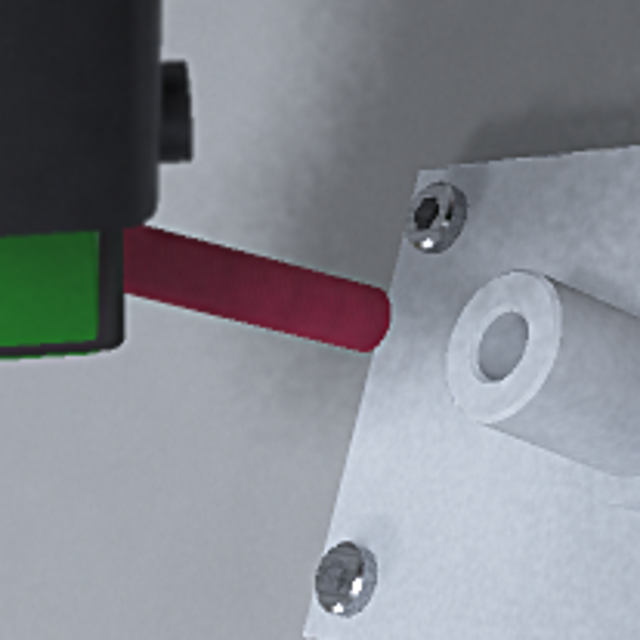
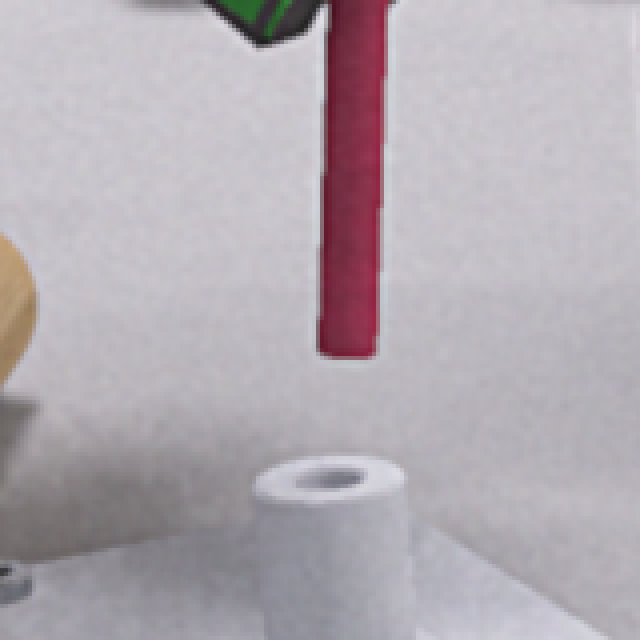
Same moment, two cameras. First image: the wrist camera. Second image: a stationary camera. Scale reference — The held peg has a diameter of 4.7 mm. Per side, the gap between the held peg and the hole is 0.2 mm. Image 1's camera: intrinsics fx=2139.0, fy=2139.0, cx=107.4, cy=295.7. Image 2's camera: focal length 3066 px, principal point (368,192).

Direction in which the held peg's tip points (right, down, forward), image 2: [-0.03, 0.99, 0.16]
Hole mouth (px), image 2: (328,478)
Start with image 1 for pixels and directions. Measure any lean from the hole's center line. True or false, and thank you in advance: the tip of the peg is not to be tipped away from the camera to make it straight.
True
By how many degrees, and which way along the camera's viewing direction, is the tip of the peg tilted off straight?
3° away from the camera
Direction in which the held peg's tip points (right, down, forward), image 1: [0.83, 0.20, 0.51]
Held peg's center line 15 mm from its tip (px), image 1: (199,275)
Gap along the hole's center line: 0.0100 m
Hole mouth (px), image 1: (498,343)
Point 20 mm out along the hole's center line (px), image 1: (283,253)
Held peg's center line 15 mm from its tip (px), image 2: (352,158)
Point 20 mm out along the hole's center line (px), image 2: (309,224)
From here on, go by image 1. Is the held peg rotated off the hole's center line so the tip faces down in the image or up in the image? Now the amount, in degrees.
6° up
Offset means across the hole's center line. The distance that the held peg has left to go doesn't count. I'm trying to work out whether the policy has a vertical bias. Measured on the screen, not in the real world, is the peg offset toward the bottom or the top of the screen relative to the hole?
Bottom
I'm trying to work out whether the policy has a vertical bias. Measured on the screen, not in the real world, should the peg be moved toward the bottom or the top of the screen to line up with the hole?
Top
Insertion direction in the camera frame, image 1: [0.82, 0.32, 0.48]
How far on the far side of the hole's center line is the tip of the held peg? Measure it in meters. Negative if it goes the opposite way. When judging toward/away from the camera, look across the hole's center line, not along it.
+0.0015
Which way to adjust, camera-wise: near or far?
Near.
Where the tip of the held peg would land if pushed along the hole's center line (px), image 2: (356,481)
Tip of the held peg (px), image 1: (371,320)
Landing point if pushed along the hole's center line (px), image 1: (475,363)
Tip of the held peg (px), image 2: (347,354)
